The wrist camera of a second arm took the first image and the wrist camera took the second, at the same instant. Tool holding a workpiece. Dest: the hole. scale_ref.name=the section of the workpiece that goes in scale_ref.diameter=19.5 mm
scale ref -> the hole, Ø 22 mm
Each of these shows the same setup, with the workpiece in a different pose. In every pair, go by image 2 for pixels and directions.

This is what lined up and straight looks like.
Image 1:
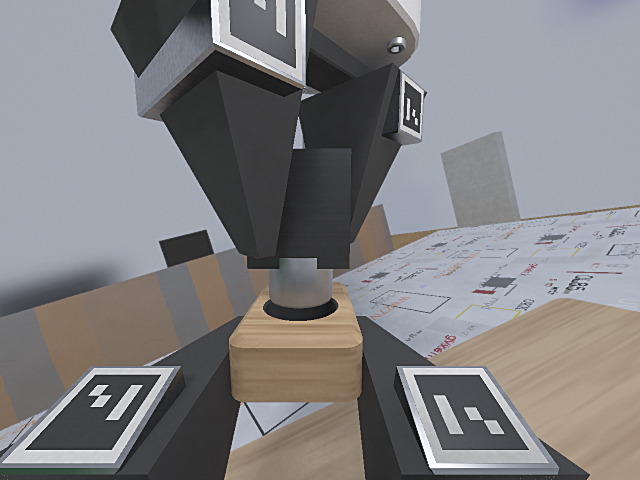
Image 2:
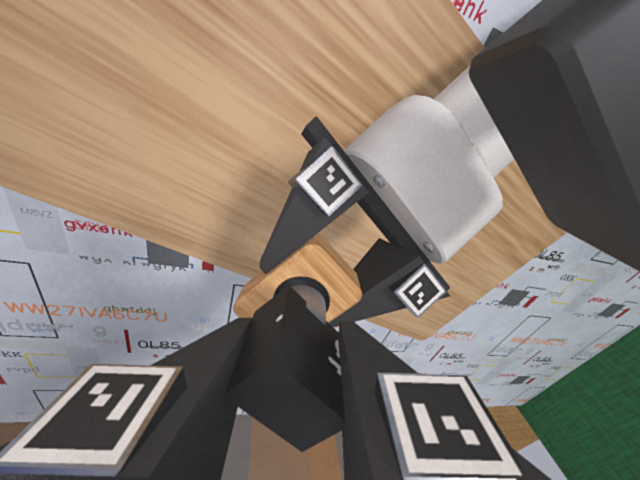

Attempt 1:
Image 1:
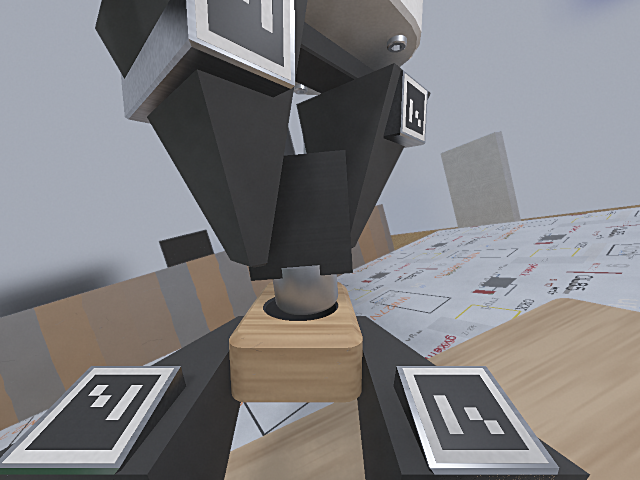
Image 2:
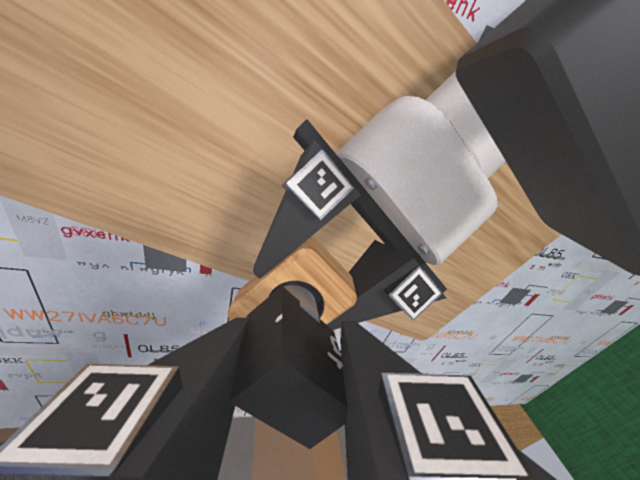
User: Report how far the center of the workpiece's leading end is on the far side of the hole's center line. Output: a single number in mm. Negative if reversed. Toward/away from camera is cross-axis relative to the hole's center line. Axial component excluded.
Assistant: -0.8
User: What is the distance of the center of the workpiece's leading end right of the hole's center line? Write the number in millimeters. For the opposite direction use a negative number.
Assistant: -1.8
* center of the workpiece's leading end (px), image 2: (291, 305)

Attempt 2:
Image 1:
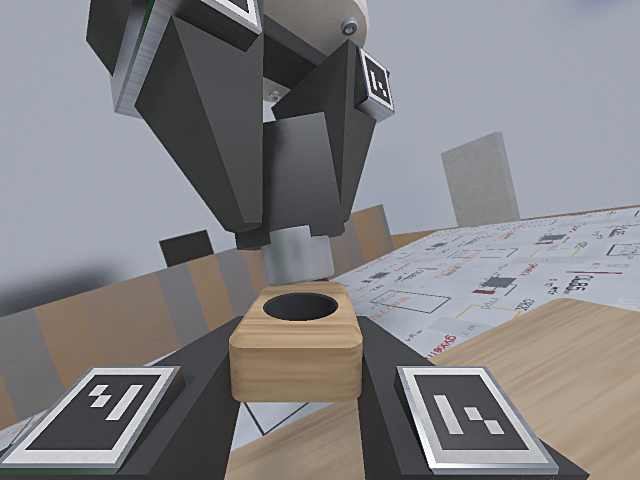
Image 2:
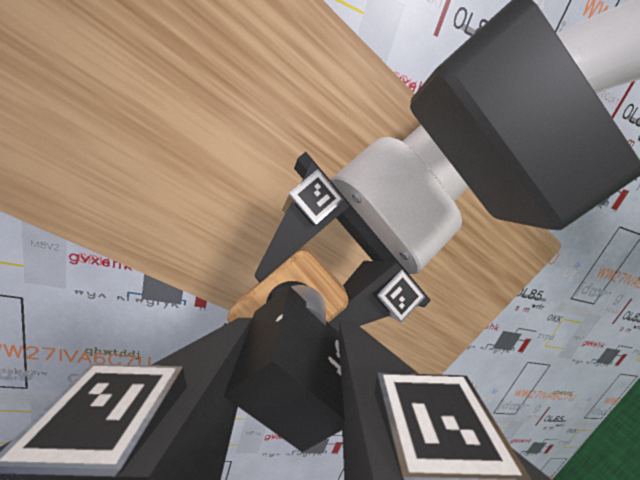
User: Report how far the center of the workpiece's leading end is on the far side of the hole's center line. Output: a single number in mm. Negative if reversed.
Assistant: -5.1
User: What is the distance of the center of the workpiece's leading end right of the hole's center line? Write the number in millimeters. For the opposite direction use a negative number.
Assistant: 3.5
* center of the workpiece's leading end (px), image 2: (301, 305)
